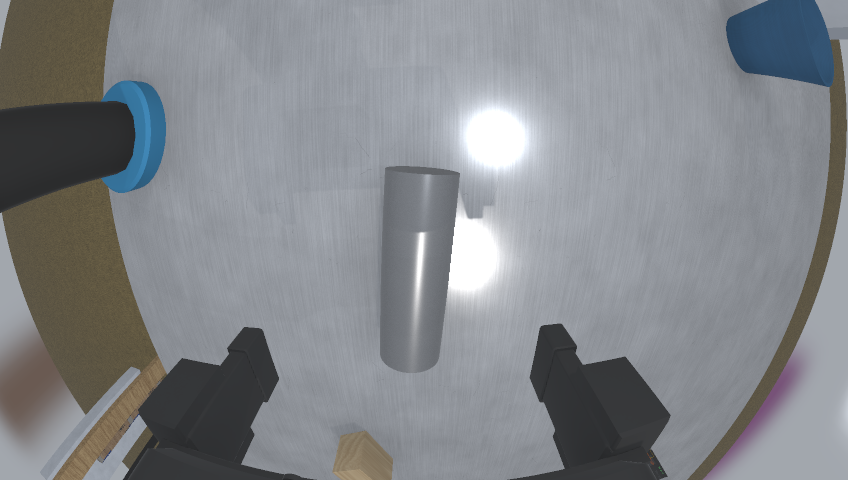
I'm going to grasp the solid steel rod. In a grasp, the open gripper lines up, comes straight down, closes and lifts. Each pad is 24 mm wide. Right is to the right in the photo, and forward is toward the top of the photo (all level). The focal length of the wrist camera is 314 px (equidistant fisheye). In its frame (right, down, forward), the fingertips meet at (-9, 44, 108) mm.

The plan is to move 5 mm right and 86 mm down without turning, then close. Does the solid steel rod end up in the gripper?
Yes.

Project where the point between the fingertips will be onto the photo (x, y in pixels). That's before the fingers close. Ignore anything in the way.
(415, 268)

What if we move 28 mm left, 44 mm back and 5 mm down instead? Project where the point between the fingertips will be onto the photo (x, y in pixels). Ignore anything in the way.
(343, 420)

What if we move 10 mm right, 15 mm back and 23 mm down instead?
(425, 354)

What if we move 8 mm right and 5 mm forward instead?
(419, 351)
